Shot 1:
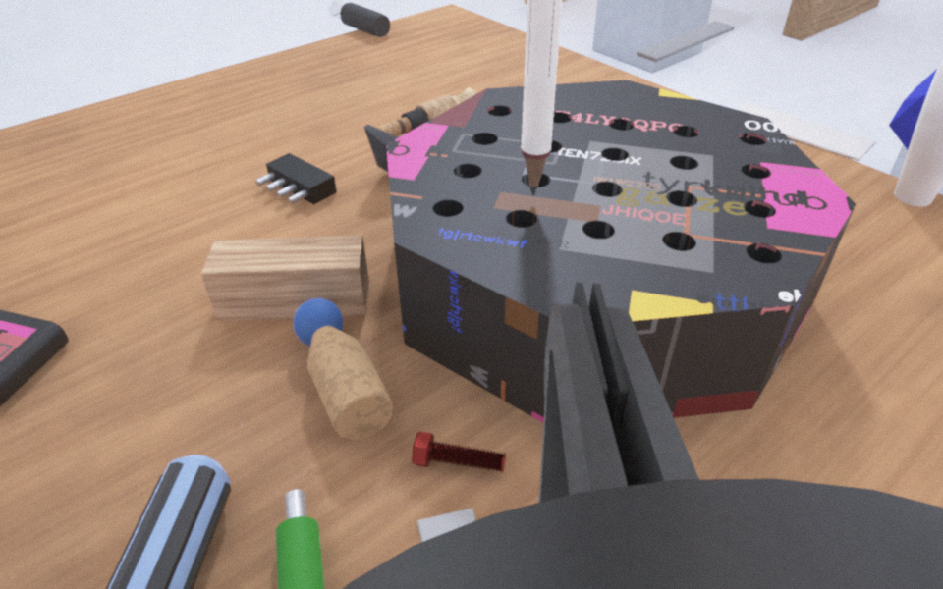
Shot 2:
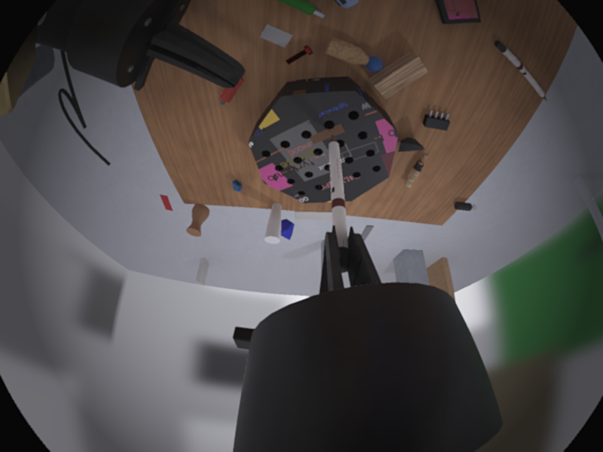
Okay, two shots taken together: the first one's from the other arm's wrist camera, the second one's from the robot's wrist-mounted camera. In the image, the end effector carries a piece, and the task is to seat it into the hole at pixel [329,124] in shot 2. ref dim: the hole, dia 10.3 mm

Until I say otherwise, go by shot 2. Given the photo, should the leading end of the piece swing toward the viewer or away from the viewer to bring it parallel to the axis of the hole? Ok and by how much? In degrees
0.0°
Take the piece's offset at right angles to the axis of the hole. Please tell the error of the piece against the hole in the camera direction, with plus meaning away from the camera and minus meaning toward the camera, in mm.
+10.4 mm
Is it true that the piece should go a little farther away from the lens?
No
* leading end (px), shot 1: (533, 195)
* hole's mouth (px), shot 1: (521, 218)
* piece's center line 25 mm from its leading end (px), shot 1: (537, 125)
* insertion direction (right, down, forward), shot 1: [0.01, 0.76, 0.65]
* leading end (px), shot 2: (332, 135)
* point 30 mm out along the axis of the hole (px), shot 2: (330, 142)
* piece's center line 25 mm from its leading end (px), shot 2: (334, 150)
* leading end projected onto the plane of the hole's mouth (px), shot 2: (332, 133)
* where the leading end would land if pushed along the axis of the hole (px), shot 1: (532, 202)
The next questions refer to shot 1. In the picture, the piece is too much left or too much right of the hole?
Too much right
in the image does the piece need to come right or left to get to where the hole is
left
